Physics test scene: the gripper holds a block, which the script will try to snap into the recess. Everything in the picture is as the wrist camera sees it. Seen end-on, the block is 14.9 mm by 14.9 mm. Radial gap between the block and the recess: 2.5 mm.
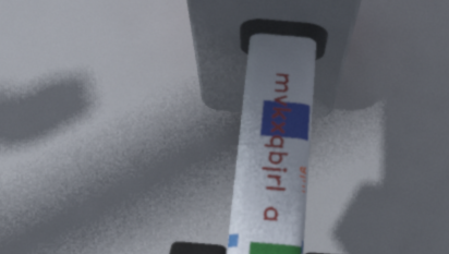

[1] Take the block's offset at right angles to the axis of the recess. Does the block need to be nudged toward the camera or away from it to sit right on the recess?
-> Toward it

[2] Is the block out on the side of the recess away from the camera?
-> Yes

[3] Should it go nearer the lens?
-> Yes
